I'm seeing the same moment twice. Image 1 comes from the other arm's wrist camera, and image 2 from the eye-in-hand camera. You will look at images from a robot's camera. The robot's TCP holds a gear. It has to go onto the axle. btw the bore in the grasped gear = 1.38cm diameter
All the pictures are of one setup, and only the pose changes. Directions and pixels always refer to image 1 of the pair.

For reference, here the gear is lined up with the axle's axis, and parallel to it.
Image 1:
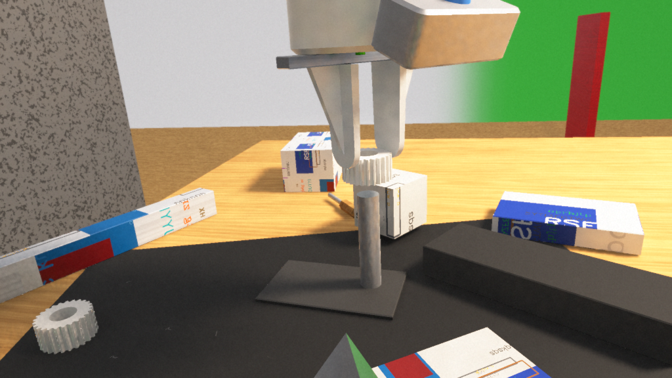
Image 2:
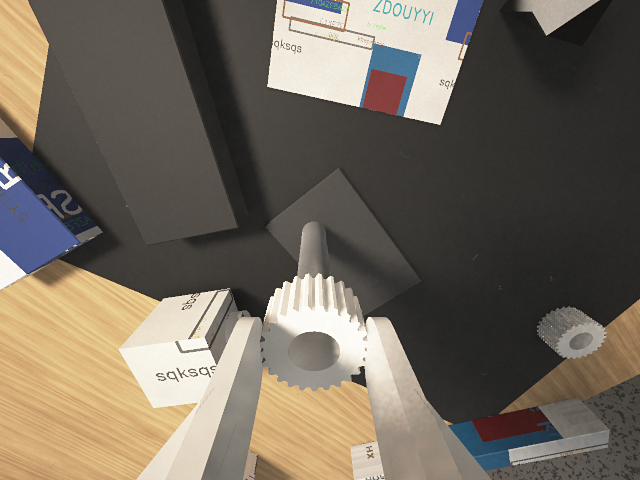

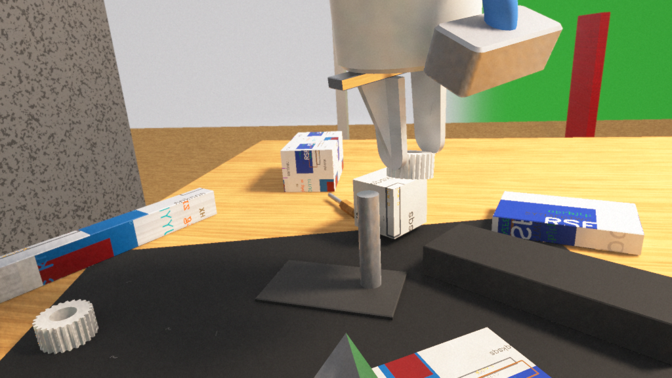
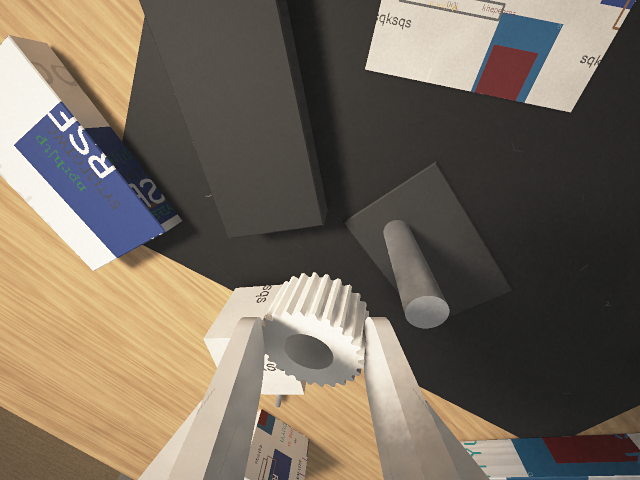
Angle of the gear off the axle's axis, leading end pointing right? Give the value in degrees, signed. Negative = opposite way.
-3
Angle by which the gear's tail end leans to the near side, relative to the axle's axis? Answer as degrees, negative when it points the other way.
-8
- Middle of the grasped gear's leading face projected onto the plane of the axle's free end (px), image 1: [409, 182]
